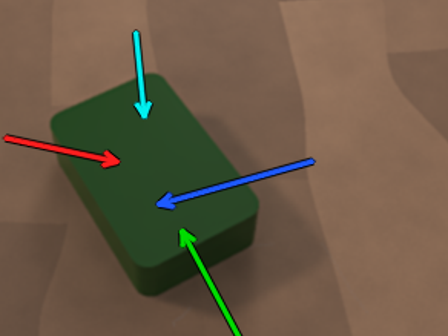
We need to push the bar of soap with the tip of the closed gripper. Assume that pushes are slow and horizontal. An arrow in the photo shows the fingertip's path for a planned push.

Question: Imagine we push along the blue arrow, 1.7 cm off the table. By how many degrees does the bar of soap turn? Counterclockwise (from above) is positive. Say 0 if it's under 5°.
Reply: -36

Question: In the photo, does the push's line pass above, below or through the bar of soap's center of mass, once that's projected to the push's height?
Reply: Below it

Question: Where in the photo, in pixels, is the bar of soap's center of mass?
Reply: [150, 178]

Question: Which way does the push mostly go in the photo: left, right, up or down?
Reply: left

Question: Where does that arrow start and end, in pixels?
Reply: From [311, 161] to [159, 204]
